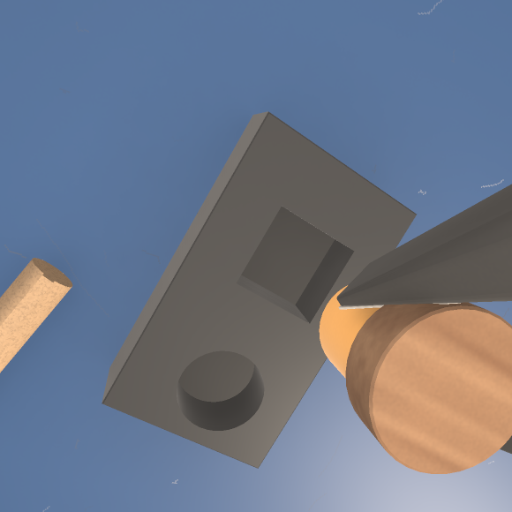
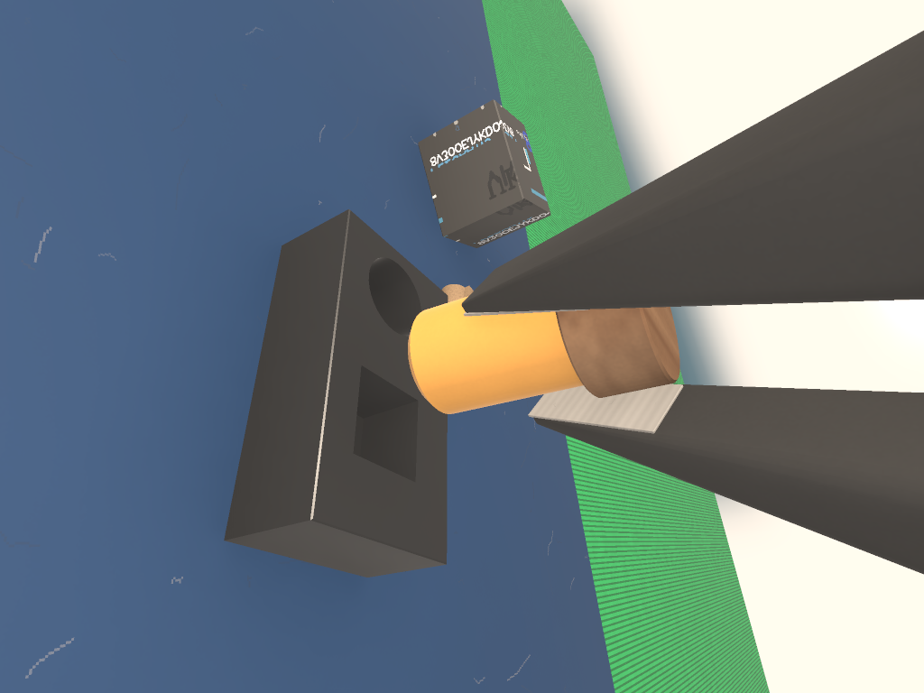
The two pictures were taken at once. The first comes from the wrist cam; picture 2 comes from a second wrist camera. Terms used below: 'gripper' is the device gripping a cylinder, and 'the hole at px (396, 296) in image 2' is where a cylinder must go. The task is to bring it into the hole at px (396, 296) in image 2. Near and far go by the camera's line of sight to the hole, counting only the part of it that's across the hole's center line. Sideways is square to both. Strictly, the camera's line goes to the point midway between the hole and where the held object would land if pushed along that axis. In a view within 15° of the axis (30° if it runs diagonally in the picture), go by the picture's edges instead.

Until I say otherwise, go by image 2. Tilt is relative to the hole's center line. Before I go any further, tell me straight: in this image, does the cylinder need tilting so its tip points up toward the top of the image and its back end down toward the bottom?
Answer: No

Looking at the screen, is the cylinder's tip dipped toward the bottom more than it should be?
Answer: No

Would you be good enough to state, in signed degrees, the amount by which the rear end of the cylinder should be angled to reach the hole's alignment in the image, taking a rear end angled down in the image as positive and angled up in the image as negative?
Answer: -4°

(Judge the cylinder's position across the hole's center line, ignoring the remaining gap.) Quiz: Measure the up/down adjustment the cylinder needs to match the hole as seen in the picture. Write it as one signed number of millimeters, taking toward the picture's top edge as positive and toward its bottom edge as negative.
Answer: +20.0 mm

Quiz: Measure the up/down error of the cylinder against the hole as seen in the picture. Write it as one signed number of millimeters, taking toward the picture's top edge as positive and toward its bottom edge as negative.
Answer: -20.0 mm

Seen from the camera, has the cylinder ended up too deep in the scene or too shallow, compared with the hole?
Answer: Too shallow
